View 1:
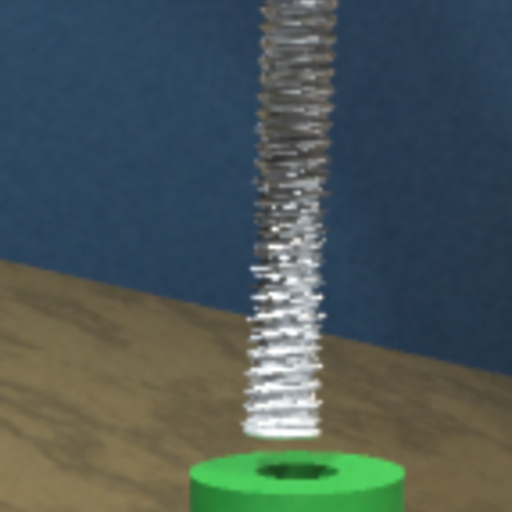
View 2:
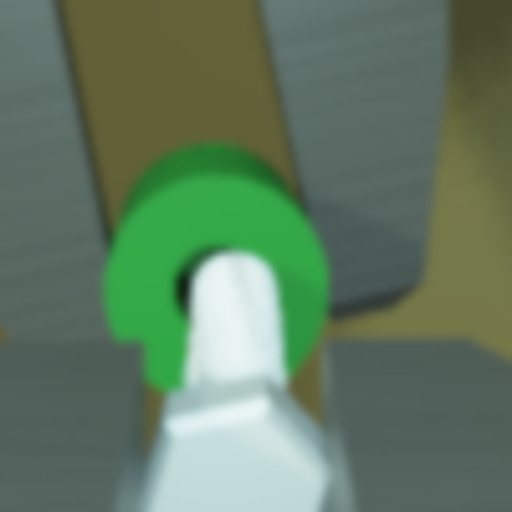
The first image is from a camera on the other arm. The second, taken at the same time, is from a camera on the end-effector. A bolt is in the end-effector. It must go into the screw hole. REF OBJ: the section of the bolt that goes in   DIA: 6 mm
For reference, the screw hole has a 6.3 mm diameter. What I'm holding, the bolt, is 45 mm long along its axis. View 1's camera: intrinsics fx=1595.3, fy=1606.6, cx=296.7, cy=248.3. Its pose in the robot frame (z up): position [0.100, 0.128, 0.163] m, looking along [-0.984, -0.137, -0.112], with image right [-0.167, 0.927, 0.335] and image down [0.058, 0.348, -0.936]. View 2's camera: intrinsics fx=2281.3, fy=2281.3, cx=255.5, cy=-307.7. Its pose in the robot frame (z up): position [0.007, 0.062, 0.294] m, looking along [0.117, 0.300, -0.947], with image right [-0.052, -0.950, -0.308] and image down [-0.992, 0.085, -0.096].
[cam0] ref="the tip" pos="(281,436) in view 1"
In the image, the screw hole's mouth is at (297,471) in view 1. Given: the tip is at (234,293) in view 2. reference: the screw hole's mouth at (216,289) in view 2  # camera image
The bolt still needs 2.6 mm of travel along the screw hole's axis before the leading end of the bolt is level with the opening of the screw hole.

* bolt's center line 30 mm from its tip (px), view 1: (298,35)
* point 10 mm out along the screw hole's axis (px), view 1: (297,337)
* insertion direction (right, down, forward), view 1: [0.00, 1.00, 0.06]
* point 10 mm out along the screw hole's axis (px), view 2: (219,309)
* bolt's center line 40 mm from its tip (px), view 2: (236,472)
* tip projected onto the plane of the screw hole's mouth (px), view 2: (233,288)
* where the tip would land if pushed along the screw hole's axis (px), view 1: (281,470)
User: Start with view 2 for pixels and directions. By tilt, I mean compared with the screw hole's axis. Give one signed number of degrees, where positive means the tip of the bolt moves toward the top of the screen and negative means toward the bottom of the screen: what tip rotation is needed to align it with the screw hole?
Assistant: -5
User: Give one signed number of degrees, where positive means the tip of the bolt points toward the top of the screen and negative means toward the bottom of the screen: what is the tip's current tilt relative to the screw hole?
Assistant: 5
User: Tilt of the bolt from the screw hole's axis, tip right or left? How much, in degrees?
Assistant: right, 1 degree
